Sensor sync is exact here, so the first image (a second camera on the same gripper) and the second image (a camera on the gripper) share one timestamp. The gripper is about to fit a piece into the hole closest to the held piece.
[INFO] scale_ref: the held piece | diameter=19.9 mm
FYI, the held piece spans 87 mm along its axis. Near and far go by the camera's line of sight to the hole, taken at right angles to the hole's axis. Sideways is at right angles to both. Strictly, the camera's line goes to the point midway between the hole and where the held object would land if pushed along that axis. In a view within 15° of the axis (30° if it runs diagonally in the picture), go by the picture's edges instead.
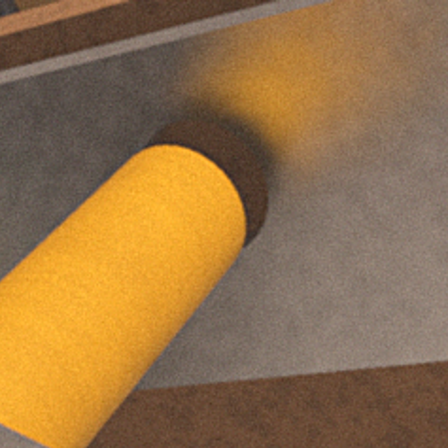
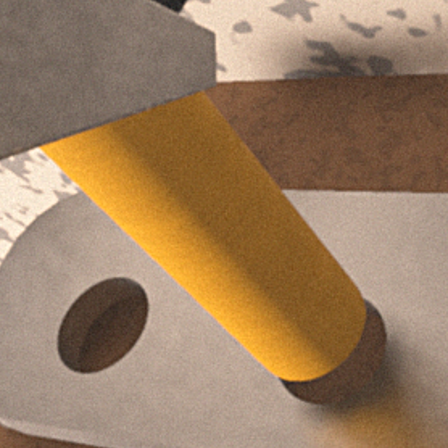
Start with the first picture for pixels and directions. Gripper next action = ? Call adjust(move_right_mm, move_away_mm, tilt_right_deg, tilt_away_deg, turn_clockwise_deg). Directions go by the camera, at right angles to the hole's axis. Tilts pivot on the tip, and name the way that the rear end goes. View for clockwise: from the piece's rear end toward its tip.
adjust(0.0, 0.0, 0, 0, 0)
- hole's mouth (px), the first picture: [201, 190]
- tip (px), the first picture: [178, 215]
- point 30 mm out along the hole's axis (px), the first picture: [112, 287]
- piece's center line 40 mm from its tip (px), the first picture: [43, 361]
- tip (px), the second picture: [309, 323]
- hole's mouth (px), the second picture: [330, 346]
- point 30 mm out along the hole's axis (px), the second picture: [250, 258]
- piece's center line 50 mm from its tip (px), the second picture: [152, 149]
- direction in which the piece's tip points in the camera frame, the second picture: [0.39, 0.59, 0.71]
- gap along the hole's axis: 8.6 mm
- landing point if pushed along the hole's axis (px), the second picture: [330, 346]
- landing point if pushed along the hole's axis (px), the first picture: [201, 190]
